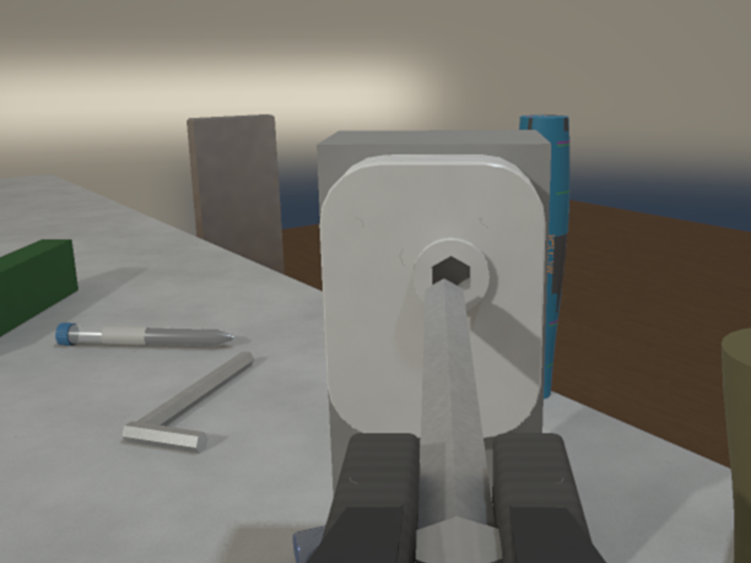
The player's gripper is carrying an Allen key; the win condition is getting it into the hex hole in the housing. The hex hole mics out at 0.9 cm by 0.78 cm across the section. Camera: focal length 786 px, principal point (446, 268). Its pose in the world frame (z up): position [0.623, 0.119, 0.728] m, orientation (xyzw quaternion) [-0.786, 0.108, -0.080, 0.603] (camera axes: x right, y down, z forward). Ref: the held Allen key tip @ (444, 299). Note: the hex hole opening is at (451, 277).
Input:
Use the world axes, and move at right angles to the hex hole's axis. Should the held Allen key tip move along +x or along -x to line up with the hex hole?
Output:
+x

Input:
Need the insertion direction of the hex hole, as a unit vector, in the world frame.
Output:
[0.28, 0.96, 0.00]

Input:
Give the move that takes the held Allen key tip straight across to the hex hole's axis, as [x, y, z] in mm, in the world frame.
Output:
[1.3, -0.4, 2.0]

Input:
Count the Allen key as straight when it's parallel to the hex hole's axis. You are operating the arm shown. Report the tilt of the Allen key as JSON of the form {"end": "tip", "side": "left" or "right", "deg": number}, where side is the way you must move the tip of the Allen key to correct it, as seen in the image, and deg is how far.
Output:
{"end": "tip", "side": "right", "deg": 1.7}

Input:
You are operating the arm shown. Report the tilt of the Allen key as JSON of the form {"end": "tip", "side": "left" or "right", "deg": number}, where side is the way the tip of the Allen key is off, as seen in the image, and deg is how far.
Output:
{"end": "tip", "side": "left", "deg": 1.7}

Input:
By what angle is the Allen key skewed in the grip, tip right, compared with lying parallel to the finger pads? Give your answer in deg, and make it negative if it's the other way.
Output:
-1.7

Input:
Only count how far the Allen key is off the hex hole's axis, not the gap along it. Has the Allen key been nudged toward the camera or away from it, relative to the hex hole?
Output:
Away from it

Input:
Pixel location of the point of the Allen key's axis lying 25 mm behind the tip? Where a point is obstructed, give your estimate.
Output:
(446, 344)

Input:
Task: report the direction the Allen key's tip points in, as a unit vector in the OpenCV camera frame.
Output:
[-0.02, -0.26, 0.97]

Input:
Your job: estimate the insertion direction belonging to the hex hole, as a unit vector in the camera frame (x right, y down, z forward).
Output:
[0.01, -0.26, 0.97]

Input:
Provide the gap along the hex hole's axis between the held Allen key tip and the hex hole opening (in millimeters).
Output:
8.1

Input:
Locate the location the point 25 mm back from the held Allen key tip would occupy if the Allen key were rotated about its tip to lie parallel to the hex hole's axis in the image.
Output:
(441, 345)

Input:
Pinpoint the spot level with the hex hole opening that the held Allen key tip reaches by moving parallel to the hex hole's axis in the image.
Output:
(444, 287)

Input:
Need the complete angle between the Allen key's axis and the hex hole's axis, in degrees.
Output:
1.7
